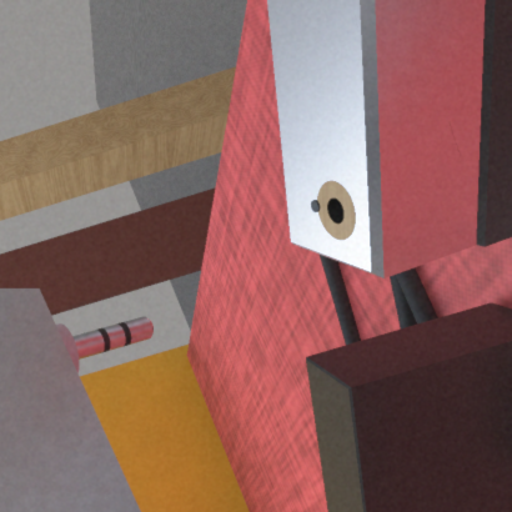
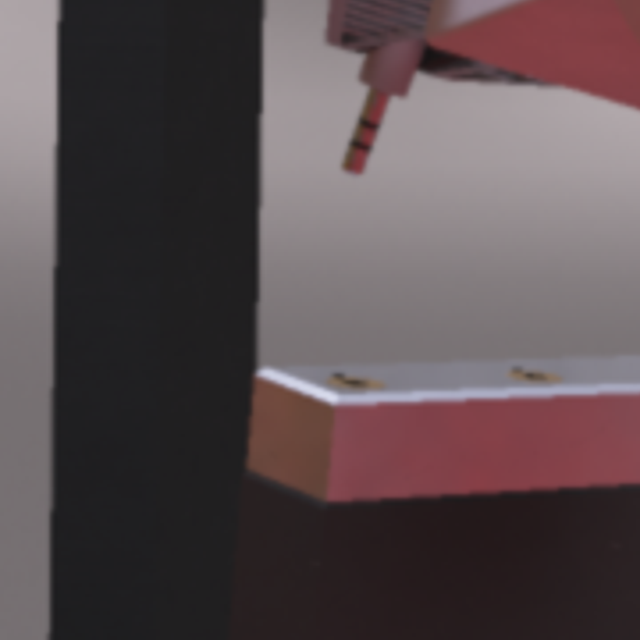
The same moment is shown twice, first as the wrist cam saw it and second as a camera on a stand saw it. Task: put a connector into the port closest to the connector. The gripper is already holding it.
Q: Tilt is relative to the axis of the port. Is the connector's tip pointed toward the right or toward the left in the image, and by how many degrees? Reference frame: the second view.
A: Toward the left, 15°
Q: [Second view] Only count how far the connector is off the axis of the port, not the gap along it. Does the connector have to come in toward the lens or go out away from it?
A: out
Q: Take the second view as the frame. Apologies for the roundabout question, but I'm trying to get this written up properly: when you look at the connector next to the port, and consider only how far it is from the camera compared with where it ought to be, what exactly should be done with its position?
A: Move it farther from the camera
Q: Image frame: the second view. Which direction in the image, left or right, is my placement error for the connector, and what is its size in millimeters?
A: Left, 3.6 mm
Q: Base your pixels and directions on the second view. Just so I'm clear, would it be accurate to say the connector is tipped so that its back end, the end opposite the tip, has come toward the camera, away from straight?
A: Yes
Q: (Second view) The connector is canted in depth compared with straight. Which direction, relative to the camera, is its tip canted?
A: Away from the camera
